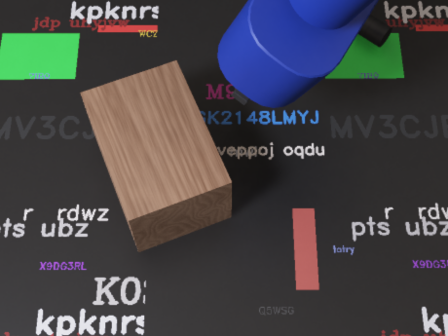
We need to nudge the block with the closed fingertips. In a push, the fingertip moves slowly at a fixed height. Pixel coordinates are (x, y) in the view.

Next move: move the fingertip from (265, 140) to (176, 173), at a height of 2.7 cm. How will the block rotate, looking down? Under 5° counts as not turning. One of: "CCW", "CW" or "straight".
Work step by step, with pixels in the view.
In the view, it goes mostly left.
The center of mass is at (157, 156).
The push's line passes below the center of mass.
Pushing left, below the center of mass, turns it clockwise.
Answer: CW
